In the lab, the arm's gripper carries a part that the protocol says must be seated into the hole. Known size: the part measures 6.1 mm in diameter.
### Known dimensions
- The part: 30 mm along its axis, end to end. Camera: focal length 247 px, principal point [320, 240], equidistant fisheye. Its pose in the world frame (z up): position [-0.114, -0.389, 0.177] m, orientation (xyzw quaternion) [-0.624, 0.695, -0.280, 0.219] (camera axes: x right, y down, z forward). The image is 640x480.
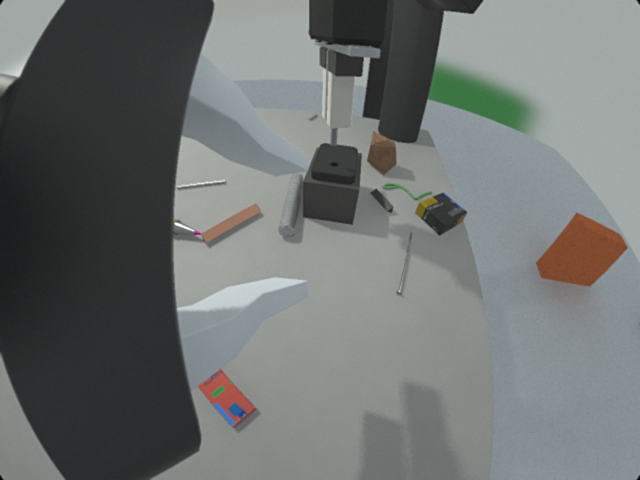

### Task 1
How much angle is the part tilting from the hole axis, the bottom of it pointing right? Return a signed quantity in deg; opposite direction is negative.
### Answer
1.6
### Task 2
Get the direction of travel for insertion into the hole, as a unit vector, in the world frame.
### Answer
[0.00, 0.00, -1.00]
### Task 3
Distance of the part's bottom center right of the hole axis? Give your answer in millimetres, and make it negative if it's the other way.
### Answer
-2.6
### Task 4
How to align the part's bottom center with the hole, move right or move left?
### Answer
right
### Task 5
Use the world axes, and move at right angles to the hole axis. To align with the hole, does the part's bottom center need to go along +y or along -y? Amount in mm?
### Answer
2.7 mm -y
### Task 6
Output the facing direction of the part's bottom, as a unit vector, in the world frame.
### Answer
[0.00, -0.03, -1.00]
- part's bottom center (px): [333, 144]
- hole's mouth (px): [334, 164]
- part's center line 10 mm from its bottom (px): [334, 135]
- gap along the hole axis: 21.5 mm
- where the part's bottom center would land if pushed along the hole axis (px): [331, 164]
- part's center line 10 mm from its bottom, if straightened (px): [334, 134]
